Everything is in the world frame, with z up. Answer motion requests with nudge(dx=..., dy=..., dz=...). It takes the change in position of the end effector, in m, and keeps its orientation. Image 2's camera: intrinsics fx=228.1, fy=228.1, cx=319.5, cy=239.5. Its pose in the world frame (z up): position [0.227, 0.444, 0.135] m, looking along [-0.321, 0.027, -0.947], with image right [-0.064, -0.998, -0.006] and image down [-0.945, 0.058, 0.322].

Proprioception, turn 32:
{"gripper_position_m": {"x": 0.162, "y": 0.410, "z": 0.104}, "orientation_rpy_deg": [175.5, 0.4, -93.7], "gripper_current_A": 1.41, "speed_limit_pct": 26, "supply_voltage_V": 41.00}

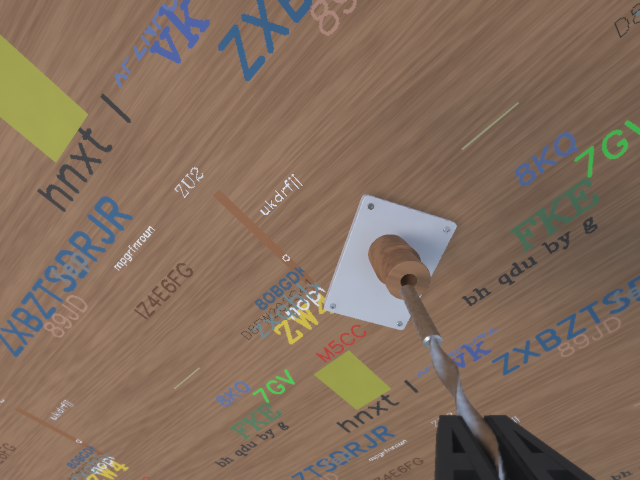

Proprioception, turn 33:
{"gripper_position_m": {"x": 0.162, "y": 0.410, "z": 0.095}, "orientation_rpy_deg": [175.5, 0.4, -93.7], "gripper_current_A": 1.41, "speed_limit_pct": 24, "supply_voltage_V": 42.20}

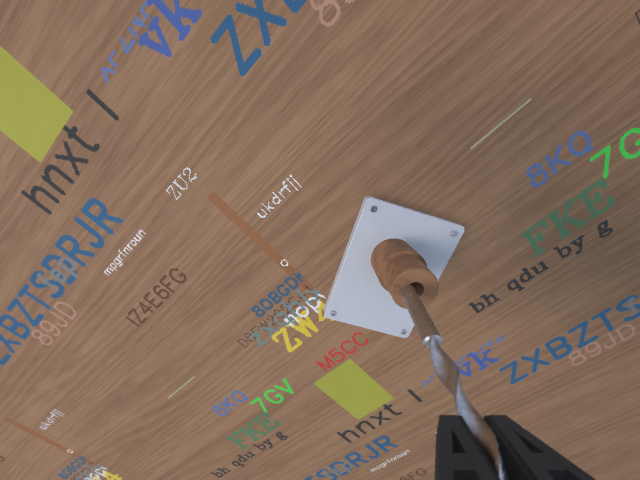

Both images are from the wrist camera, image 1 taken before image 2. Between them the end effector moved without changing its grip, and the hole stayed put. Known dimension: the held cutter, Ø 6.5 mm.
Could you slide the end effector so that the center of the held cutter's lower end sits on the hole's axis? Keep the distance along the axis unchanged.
nudge(dx=-0.001, dy=-0.004, dz=0.000)
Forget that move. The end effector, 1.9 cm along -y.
nudge(dx=0.000, dy=-0.019, dz=0.000)
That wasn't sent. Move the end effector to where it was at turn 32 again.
nudge(dx=0.000, dy=0.000, dz=0.009)
